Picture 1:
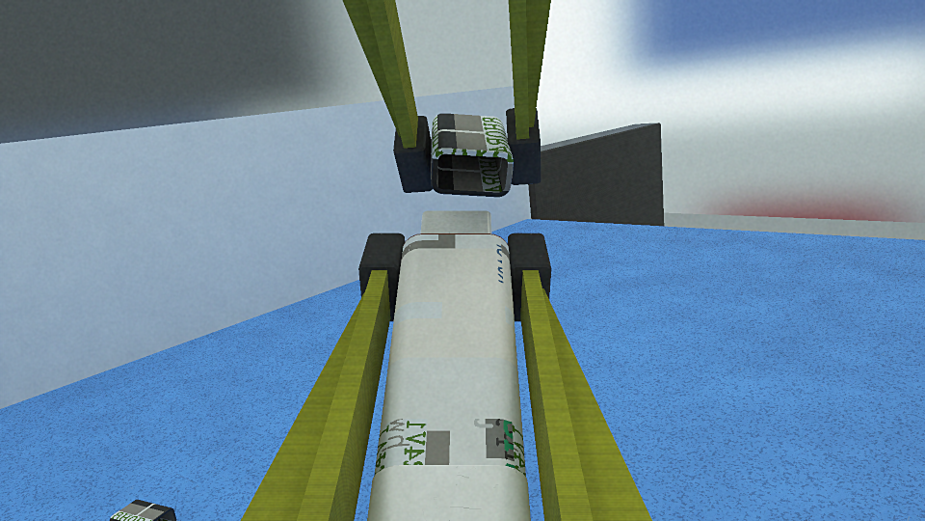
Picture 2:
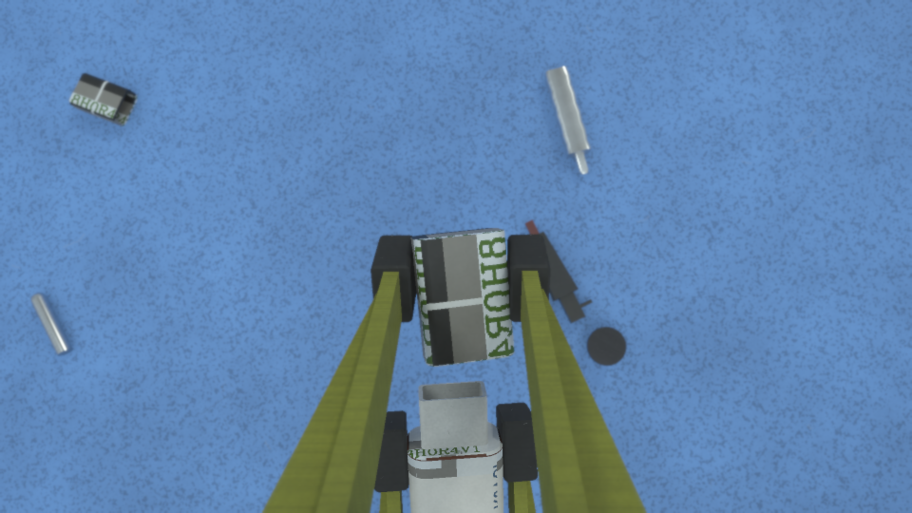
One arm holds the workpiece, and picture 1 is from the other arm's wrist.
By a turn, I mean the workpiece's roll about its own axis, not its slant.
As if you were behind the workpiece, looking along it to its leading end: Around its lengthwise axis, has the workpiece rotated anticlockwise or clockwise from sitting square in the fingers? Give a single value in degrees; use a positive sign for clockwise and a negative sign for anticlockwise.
-10
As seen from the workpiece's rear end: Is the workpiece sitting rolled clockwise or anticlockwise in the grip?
Anticlockwise
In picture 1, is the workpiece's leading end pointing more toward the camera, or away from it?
Toward
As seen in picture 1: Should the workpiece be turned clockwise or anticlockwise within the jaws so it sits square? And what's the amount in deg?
Anticlockwise, 10°
